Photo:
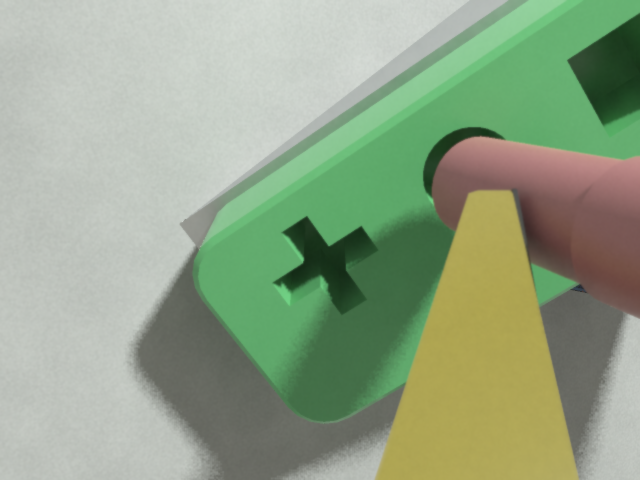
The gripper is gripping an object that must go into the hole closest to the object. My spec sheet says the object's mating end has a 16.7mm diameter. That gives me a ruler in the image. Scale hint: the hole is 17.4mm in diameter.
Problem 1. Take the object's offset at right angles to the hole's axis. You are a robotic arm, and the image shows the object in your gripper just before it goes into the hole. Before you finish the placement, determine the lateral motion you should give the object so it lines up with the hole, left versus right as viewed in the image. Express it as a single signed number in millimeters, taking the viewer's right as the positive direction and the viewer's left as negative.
+0.9 mm
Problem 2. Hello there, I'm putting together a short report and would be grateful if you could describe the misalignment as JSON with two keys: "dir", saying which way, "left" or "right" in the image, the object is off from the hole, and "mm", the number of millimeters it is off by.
{"dir": "left", "mm": 0.9}
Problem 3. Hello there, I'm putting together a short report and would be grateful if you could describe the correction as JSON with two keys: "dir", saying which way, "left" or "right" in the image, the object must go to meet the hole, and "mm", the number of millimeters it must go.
{"dir": "right", "mm": 0.9}
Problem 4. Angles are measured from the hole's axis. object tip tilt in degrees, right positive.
-19.9
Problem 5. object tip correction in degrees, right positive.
19.9
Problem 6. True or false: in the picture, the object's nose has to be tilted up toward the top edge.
True
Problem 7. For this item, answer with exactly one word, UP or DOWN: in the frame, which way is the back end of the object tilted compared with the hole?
UP
